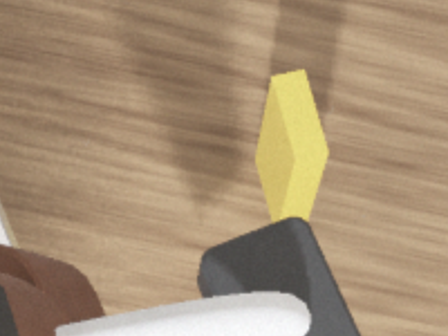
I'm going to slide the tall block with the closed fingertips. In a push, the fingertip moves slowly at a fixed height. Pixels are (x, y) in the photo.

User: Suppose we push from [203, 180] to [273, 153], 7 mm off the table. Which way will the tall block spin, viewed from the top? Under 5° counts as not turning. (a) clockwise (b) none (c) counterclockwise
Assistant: a
